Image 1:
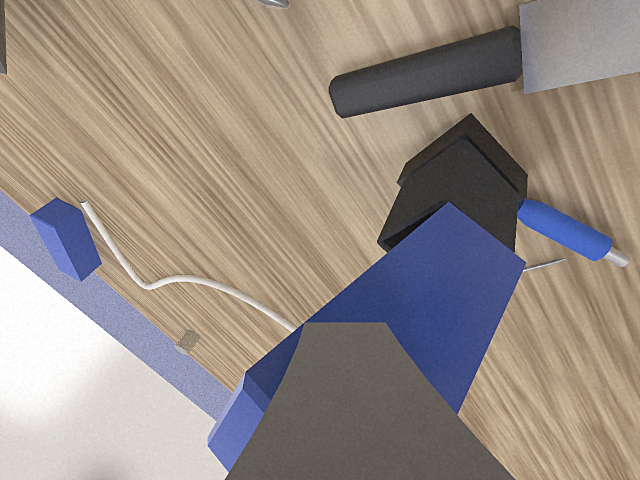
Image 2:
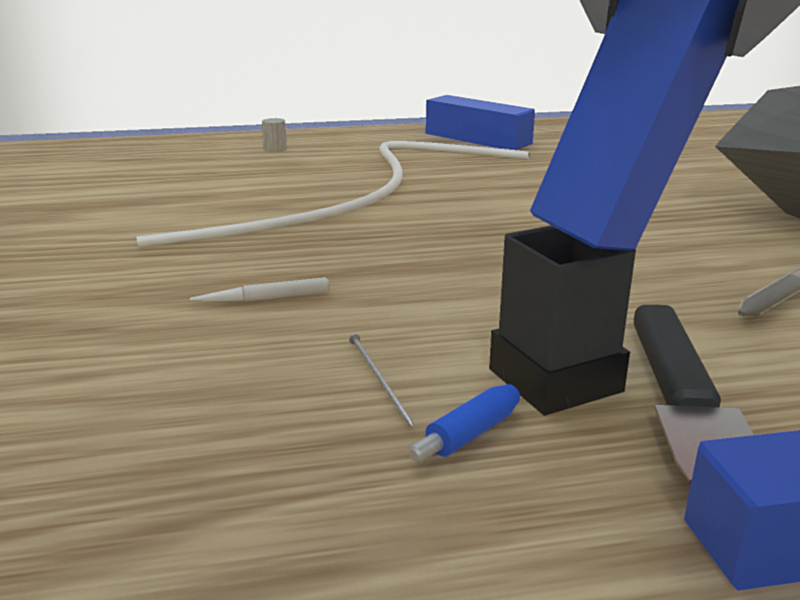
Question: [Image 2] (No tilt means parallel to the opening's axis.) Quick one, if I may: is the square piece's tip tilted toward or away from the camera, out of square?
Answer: Toward
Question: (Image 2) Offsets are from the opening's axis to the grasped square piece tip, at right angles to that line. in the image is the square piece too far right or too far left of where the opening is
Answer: too far right
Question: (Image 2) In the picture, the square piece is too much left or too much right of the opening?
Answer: Too much right
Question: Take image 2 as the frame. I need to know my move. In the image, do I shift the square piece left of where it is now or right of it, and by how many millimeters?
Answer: Left of it, 3.7 mm
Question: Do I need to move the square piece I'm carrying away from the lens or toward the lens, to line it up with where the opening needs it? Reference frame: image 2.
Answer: I need to move it away from the lens.
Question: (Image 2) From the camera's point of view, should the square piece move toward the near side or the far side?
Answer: Toward the far side.
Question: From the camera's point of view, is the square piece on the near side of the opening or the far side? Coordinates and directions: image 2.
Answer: The near side.
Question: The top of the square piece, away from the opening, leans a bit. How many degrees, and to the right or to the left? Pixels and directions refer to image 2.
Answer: 18° to the right
